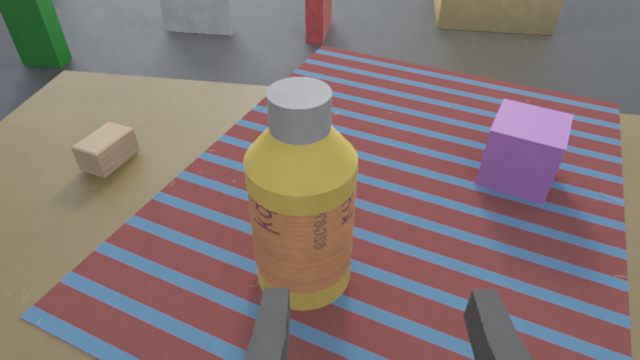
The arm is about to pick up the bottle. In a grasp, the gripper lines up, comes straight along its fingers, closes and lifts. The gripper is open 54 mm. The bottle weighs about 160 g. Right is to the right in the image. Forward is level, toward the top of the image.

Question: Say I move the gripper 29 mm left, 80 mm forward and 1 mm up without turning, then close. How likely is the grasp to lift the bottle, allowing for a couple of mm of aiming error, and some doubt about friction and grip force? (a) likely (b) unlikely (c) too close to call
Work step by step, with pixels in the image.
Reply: Open fingertips: (231, 147) and (355, 148)
Their height above the table: 97 mm
Way in: clear.
The fingers overlap it by 8 mm from their tips.
They meet a corner or a slope.
That's too steep for friction to hold.
Answer: b

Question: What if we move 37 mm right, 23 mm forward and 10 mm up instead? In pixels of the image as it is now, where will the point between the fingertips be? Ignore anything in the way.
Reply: (487, 224)
